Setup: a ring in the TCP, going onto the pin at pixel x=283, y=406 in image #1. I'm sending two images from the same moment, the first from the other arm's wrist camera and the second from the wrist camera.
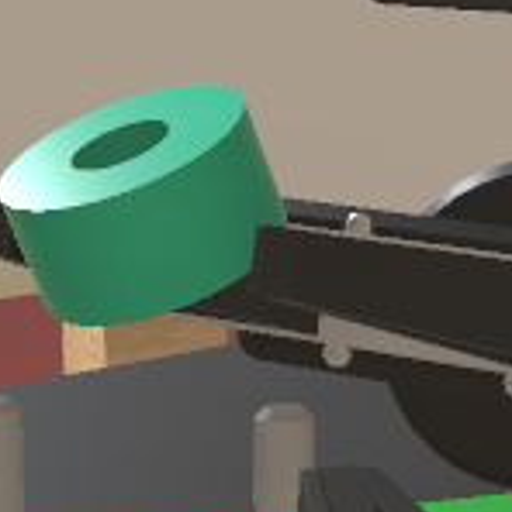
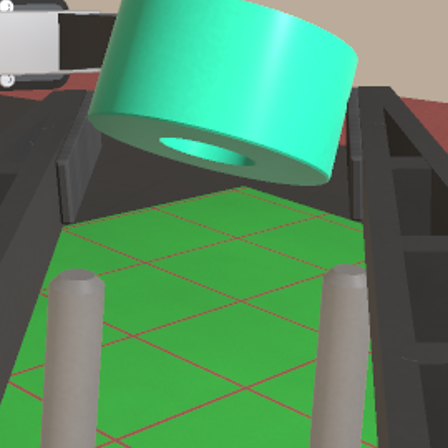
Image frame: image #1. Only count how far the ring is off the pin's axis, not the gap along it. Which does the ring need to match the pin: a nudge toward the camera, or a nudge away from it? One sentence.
It needs a nudge toward the camera.

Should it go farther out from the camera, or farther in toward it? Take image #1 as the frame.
Farther in toward the camera, 7.4 mm.

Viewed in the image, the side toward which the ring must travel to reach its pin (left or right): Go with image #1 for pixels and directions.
Right

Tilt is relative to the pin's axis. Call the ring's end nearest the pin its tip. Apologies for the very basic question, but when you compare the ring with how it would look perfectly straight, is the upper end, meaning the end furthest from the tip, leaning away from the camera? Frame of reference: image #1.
No

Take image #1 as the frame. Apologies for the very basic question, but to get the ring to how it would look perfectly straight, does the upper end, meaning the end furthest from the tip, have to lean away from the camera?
Yes

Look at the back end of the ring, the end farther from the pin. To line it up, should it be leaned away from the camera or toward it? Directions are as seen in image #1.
Away

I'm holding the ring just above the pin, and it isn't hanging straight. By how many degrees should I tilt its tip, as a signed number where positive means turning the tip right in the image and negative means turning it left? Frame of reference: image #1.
-19°
